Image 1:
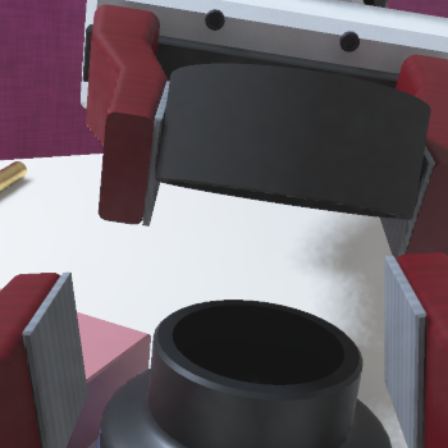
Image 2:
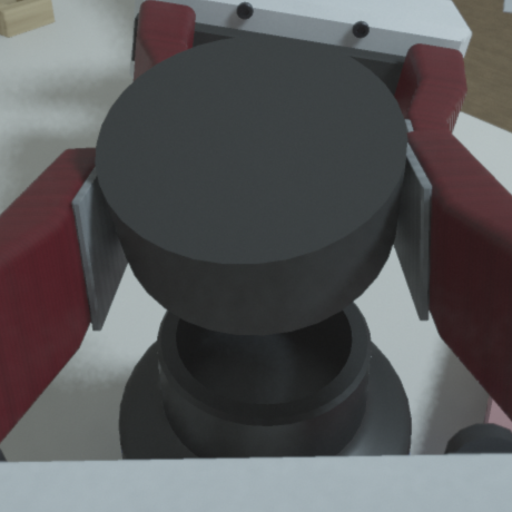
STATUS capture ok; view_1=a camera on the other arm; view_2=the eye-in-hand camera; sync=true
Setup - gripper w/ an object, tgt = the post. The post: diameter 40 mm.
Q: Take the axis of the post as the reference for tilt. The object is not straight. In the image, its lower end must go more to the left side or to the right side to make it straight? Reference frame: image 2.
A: left
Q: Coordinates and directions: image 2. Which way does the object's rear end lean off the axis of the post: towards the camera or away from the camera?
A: Towards
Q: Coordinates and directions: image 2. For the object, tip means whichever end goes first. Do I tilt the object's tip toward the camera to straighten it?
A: Yes.
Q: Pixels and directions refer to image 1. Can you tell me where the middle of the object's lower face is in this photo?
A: [281, 200]
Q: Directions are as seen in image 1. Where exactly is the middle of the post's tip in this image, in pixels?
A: [258, 340]
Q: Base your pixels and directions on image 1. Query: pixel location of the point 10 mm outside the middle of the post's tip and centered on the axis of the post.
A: [264, 292]
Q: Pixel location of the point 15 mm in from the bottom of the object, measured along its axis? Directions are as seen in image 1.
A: [295, 116]
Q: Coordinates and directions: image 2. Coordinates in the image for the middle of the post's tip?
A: [263, 331]
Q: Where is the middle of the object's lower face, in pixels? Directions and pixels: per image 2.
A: [257, 209]
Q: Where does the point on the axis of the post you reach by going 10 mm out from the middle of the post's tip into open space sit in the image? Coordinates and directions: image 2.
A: [263, 290]
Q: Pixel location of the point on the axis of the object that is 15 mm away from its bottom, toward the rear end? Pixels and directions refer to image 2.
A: [250, 148]
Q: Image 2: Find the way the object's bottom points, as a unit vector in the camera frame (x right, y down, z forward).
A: [0.09, 0.70, 0.71]
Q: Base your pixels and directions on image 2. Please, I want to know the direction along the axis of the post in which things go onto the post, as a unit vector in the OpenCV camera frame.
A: [0.02, 0.88, 0.47]
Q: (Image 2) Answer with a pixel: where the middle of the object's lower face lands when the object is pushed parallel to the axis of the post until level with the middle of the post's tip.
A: [258, 332]
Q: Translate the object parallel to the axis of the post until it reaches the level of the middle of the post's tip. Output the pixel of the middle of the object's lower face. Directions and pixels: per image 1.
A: [263, 340]
